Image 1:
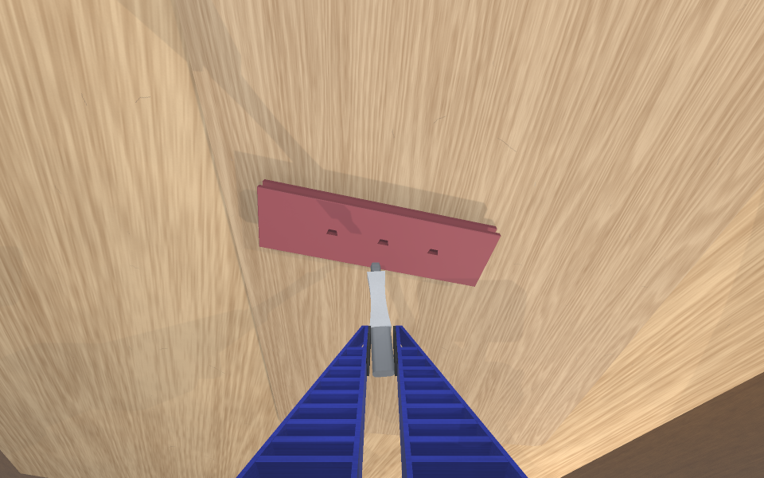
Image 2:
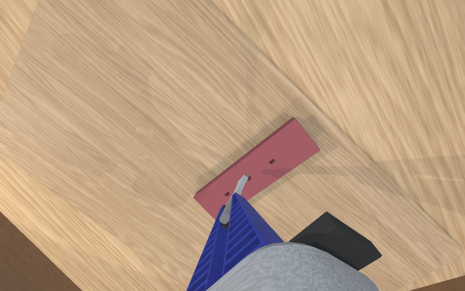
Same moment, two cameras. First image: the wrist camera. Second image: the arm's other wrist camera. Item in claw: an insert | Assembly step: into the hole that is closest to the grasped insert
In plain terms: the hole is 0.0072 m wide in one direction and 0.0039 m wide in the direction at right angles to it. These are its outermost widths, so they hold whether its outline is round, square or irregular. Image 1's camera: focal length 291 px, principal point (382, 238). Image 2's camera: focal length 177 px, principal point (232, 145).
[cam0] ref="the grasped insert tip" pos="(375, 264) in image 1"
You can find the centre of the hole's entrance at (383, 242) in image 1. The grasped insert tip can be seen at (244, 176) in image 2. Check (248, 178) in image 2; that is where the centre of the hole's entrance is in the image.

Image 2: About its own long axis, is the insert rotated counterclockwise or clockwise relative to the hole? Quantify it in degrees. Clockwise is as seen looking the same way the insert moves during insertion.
Counterclockwise, 11.8°
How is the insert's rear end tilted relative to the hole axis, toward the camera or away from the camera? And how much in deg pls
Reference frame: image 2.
Away, 1.0°
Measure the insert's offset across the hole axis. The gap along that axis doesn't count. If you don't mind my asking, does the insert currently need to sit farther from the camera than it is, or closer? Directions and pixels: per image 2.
farther
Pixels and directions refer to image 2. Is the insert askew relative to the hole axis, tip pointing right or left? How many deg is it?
Right, 9.8°
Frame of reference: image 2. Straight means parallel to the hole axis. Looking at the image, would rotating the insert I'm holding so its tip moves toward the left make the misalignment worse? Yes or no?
No
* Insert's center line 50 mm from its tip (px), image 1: (381, 336)
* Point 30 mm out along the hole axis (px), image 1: (381, 272)
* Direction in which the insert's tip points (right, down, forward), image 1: [-0.07, -0.65, 0.76]
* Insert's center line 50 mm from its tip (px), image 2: (232, 203)
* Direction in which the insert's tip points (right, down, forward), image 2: [0.27, -0.29, 0.92]
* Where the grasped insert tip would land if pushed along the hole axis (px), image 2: (245, 171)
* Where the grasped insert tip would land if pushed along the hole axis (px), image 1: (376, 253)
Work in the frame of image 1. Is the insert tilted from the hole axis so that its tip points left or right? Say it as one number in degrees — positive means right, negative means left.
-7.0
